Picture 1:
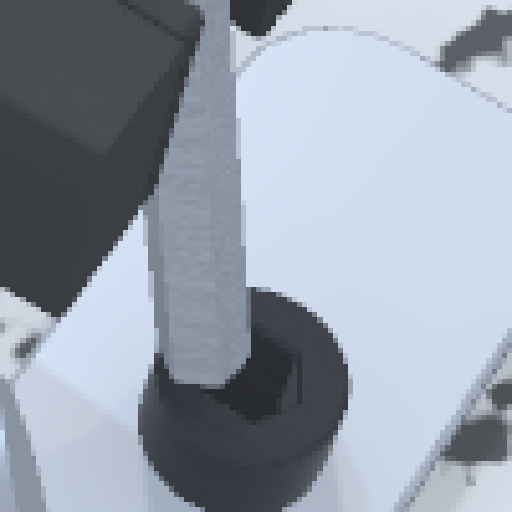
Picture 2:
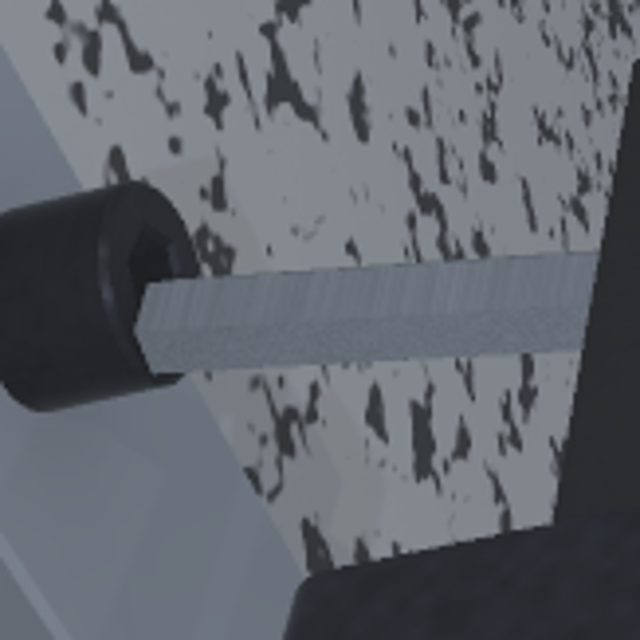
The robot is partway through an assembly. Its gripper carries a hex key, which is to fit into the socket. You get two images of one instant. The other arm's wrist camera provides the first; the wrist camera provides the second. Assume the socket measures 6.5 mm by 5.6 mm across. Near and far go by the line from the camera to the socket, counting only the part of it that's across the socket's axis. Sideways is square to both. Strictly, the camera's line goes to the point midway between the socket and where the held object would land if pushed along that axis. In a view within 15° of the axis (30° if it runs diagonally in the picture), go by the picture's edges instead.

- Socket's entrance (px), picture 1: [253, 373]
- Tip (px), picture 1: [203, 352]
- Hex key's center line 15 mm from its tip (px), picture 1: [193, 222]
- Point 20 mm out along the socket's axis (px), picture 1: [305, 227]
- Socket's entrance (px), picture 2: [158, 280]
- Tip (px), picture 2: [160, 326]
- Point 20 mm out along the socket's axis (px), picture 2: [471, 209]
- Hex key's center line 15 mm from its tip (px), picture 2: [386, 312]
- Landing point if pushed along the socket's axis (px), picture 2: [150, 328]
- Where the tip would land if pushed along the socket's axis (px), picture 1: [202, 356]

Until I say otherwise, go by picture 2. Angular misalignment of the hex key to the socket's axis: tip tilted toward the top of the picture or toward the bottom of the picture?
Up

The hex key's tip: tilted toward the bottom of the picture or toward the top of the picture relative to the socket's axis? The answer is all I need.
Up

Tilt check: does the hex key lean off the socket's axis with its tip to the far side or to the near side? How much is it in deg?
9° to the far side

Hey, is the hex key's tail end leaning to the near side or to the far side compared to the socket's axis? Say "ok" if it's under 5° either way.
Near side

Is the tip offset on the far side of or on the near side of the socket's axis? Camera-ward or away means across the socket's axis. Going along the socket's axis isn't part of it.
Near side

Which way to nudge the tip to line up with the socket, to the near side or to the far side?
Far side

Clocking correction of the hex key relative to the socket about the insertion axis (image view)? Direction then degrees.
CW 23 deg

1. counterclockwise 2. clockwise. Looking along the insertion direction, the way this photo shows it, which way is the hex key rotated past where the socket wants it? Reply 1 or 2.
1

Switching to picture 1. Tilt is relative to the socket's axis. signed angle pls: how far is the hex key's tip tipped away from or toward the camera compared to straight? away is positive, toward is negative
-2°

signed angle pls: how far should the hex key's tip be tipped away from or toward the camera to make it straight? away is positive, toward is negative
+2°
